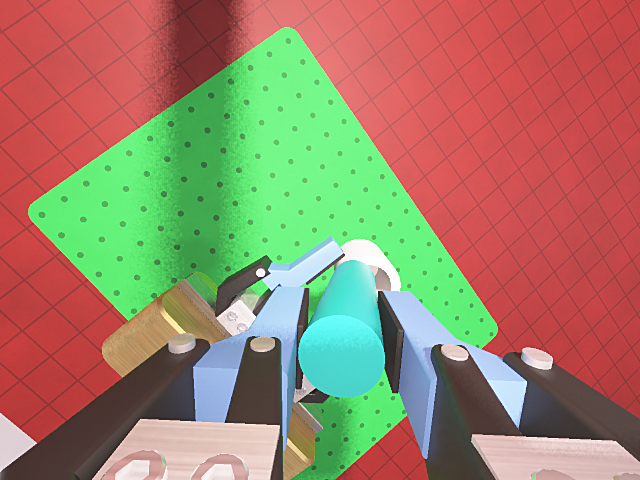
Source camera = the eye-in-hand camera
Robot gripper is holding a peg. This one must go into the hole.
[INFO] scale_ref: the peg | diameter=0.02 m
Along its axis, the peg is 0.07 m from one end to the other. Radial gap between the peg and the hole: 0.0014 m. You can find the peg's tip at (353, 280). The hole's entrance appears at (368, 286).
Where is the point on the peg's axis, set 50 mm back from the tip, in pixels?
(346, 322)
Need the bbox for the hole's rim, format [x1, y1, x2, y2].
[344, 264, 391, 308]
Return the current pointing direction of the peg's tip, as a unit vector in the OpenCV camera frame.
[0.16, -0.11, 0.98]
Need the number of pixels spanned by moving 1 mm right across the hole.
2.1
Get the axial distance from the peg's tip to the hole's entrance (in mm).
5 mm
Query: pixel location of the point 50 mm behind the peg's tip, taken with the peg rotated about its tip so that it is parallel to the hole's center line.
(369, 338)
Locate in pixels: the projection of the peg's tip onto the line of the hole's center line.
(369, 290)
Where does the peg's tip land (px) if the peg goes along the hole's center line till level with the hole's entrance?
(352, 277)
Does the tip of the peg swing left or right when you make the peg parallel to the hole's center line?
Left
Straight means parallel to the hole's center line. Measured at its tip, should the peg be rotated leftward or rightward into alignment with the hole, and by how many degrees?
Leftward, 5.6°
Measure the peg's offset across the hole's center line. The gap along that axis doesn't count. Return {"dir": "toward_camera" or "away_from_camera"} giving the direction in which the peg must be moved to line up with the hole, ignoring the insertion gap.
{"dir": "away_from_camera"}
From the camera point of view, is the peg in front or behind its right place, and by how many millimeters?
In front, 7 mm
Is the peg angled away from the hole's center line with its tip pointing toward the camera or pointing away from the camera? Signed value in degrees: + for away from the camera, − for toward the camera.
8.0
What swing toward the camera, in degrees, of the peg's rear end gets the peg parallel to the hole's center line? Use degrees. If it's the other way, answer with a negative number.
-8.0
